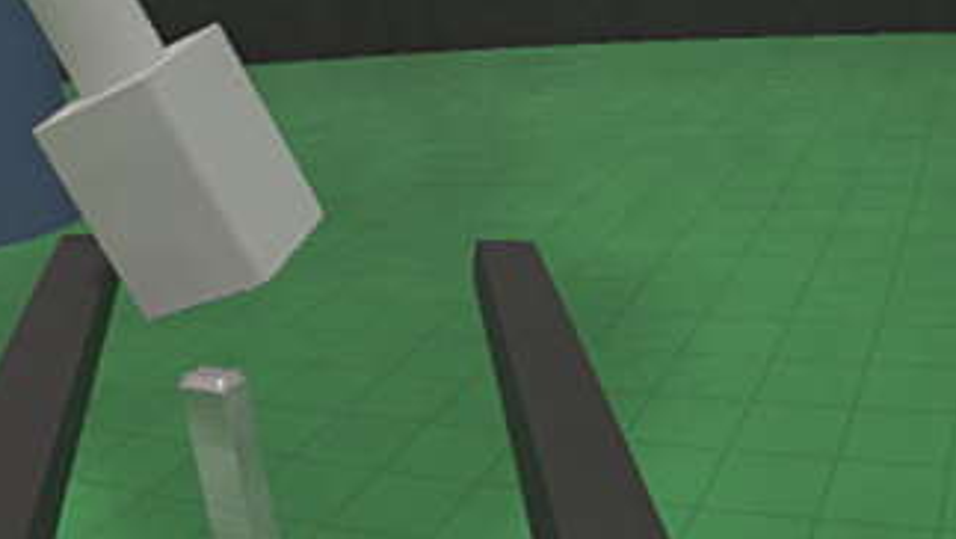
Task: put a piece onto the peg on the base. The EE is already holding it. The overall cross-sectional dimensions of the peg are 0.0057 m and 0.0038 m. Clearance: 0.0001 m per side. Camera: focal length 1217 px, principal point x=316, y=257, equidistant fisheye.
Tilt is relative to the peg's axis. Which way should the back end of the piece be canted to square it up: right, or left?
It should be canted right.
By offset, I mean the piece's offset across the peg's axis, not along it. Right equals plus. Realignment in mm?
-4.6 mm
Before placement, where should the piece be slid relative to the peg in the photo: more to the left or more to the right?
It should be slid more to the left.
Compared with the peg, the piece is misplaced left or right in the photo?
Right
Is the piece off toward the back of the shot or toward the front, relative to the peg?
Toward the back
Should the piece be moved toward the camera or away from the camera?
toward the camera
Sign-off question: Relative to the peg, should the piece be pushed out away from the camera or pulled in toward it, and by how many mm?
In toward the camera, 11.1 mm
